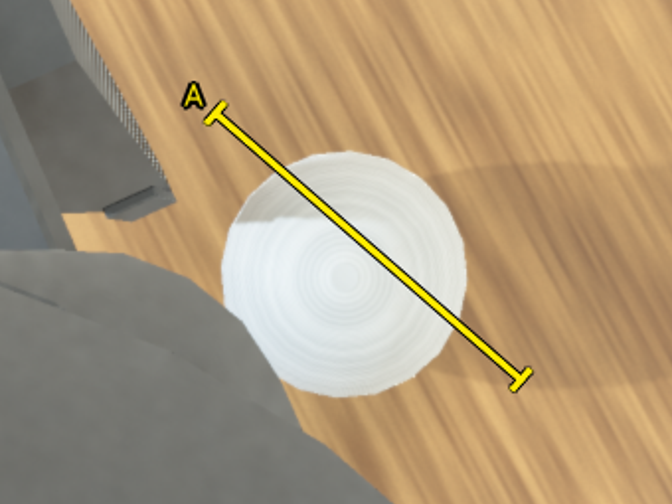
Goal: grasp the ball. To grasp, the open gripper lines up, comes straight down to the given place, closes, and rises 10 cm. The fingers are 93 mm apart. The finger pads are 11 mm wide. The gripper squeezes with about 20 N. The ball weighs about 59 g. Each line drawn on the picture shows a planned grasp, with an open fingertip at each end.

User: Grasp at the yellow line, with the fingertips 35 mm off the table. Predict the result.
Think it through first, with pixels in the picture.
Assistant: Open fingertips: (215, 113) and (521, 379)
Way in: clear.
The fingers overlap it by 23 mm from their tips.
Width at the pads: 54 mm
Once gripped, the pads press on it about 15° from head-on.
Weight: about 59 g
Center of mass: (344, 273), 8 mm horizontally from the middle of where it's gripped
The pads can hold that.
Answer: It's held firmly, and lifts cleanly.
